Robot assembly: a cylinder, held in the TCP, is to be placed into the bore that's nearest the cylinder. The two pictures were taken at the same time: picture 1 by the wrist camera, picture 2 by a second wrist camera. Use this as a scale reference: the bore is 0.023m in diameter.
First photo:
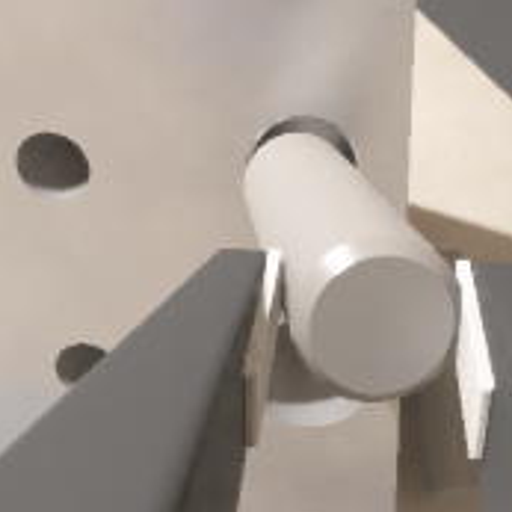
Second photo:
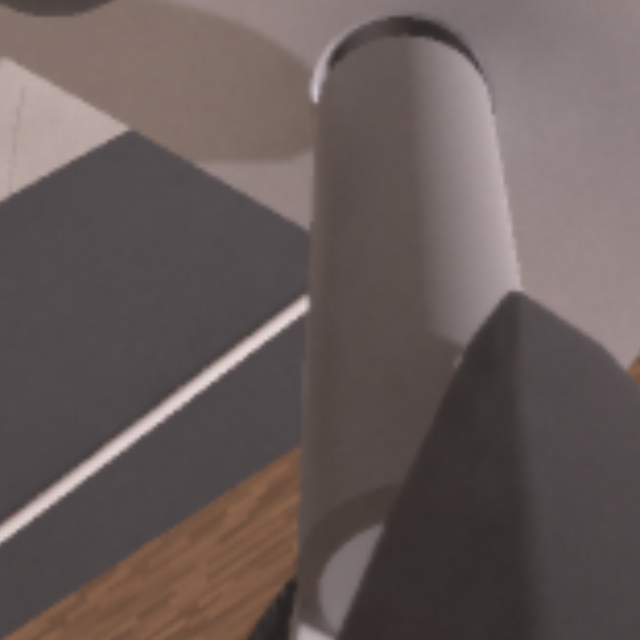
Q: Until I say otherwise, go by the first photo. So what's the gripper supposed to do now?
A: Tilt the cylinder's tail end 9.3° left and 14.5° away from the camera, pivoting on its tip. Shift the cylinder 1 mm right. Then slide it straight in.
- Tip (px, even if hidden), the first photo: (296, 184)
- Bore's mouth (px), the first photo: (303, 169)
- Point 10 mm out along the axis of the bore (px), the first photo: (300, 189)
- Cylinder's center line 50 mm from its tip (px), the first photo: (336, 250)
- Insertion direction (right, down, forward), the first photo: [0.05, -0.51, 0.86]
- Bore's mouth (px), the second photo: (401, 100)
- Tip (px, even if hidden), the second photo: (403, 106)
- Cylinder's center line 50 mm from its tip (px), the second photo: (416, 341)
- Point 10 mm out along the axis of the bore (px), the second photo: (397, 116)
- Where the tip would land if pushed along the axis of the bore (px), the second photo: (406, 95)
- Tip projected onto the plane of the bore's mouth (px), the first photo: (298, 169)
